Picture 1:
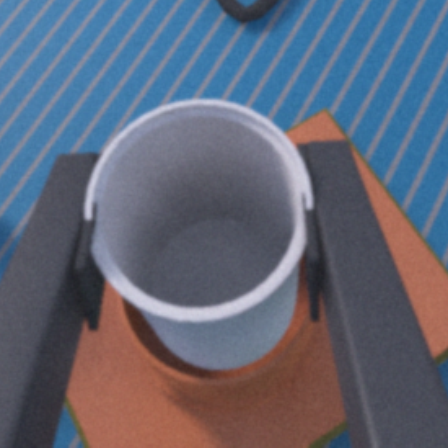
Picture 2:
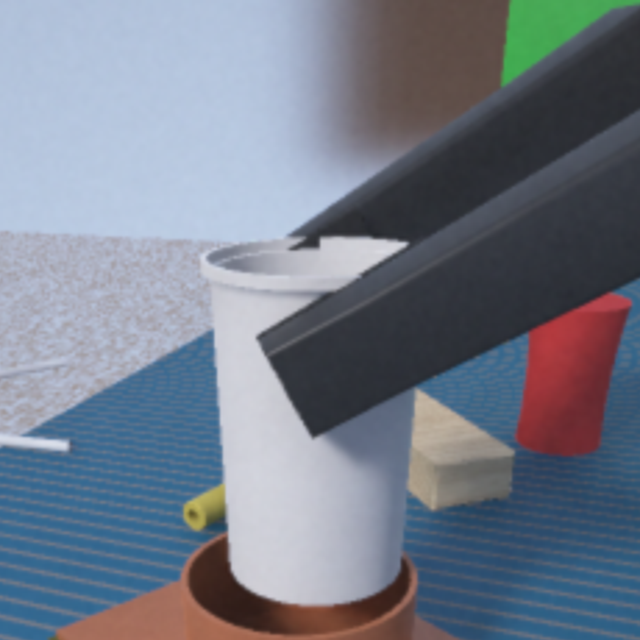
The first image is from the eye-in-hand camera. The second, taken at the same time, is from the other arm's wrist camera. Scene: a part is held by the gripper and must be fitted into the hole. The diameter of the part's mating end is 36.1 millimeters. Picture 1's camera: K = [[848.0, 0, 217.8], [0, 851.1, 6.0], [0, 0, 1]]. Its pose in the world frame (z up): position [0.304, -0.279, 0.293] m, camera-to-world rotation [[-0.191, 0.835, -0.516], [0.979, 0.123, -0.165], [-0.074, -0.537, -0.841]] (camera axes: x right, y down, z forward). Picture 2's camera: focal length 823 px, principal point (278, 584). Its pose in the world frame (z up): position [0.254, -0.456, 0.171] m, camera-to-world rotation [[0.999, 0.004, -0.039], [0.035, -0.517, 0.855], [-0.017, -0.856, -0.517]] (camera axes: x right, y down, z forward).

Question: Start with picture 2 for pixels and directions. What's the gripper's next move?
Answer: It's lined up and straight, so slide it straight in.
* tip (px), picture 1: (221, 289)
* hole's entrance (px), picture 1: (215, 275)
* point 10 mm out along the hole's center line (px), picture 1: (212, 263)
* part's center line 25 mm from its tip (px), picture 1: (213, 259)
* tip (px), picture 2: (315, 559)
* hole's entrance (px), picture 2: (298, 572)
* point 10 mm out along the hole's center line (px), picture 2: (298, 530)
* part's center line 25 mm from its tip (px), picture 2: (315, 448)
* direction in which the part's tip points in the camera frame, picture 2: [0.02, 0.86, 0.51]
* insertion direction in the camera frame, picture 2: [0.02, 0.86, 0.52]
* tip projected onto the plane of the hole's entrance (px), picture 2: (315, 567)
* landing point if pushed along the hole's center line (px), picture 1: (221, 291)
